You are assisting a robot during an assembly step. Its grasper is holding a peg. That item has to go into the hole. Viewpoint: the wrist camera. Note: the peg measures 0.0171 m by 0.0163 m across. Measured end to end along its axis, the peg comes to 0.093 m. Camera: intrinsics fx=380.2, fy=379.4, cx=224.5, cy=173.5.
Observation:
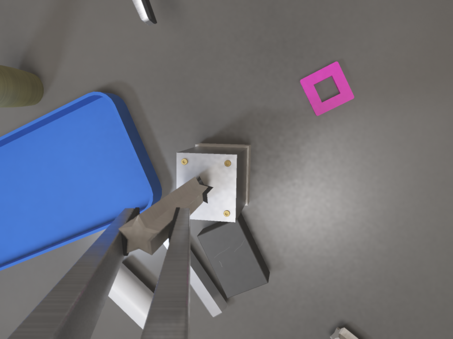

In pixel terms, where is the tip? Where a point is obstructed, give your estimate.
[195, 190]
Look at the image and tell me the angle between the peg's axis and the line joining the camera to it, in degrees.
18°
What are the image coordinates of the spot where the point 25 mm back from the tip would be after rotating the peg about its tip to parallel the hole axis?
[184, 198]
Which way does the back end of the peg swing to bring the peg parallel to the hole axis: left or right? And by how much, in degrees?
left, 1°
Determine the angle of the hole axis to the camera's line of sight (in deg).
18°
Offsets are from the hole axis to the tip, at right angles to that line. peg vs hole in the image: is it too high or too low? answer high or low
high
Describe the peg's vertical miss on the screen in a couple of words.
Too far up
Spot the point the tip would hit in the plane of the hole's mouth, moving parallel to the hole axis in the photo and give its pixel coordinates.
[196, 189]
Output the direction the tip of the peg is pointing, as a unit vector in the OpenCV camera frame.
[0.17, -0.16, 0.97]
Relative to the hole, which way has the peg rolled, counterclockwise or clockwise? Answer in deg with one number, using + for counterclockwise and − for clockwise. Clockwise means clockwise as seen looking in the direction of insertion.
0
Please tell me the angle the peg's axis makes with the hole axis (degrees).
1°
